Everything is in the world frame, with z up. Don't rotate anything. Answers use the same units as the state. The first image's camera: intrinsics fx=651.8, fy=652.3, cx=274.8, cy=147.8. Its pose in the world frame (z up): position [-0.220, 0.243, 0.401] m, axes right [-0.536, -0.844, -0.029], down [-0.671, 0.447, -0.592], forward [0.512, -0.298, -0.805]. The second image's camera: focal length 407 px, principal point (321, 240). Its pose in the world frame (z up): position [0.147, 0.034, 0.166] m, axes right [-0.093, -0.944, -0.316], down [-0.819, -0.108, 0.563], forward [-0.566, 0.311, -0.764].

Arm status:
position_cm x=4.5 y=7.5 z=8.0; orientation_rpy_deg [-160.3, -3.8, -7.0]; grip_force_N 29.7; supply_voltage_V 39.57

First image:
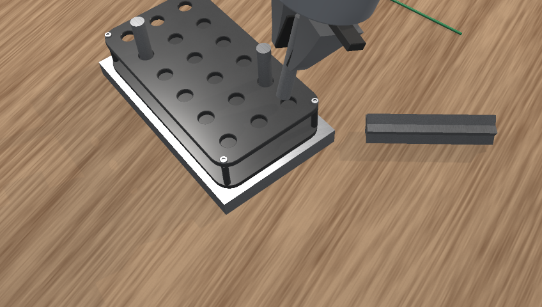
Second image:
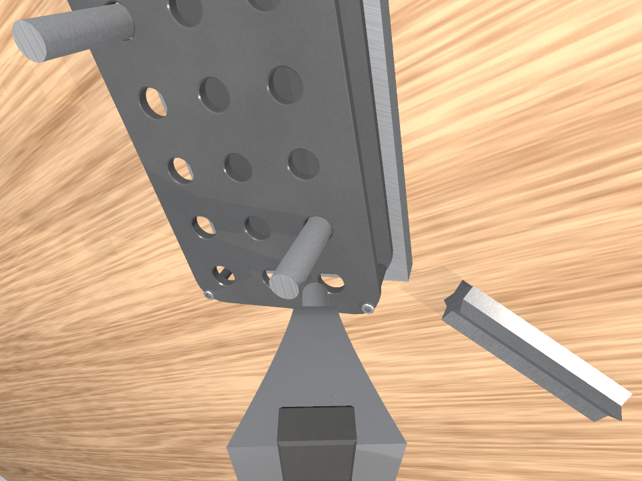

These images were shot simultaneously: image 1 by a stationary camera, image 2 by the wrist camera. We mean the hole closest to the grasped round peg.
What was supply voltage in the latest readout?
39.57 V
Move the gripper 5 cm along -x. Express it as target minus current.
x=-5.0 y=0.0 z=0.0
